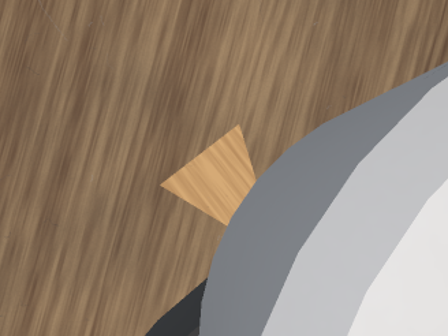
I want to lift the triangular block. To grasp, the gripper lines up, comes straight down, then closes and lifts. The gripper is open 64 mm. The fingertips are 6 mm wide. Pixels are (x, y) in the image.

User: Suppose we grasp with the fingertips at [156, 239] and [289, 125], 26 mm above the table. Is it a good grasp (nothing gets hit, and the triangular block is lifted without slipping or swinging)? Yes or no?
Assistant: Yes
